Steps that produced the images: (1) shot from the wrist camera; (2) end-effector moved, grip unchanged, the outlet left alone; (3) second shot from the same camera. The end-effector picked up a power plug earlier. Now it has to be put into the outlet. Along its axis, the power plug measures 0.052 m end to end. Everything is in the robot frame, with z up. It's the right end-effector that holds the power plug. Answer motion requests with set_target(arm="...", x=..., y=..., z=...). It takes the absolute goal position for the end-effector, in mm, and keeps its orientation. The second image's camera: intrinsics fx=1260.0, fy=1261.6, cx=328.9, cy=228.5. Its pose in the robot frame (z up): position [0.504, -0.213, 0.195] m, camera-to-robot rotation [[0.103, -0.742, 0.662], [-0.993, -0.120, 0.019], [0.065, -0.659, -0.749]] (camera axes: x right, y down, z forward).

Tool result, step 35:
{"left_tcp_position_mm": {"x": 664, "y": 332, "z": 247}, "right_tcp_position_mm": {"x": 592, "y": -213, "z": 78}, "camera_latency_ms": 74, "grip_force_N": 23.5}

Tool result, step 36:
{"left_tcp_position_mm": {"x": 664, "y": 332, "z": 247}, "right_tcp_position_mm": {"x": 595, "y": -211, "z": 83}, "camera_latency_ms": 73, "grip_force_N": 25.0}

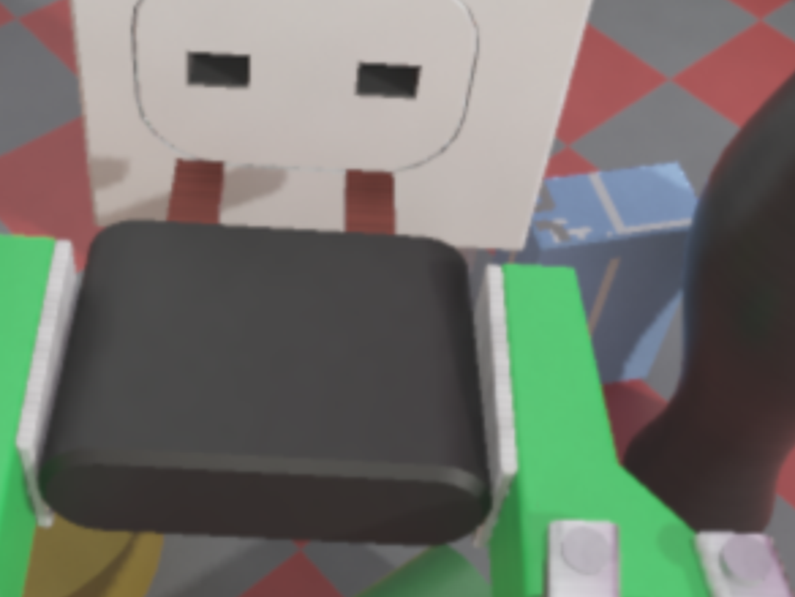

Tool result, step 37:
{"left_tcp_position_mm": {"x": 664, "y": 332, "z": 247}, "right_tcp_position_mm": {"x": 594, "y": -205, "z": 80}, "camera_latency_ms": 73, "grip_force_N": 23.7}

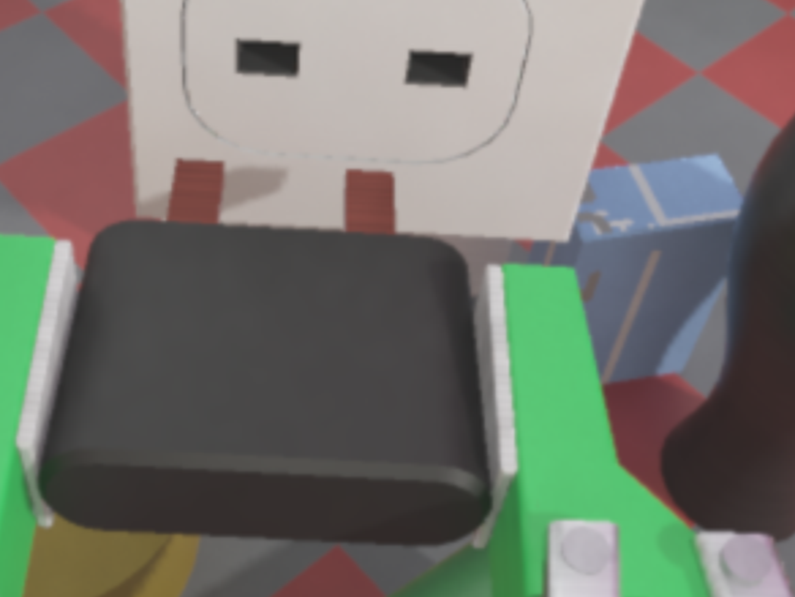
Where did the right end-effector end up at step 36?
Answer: {"x": 595, "y": -211, "z": 83}
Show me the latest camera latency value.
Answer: 73 ms
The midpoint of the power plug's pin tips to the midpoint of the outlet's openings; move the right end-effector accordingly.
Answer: set_target(arm="right", x=603, y=-212, z=93)
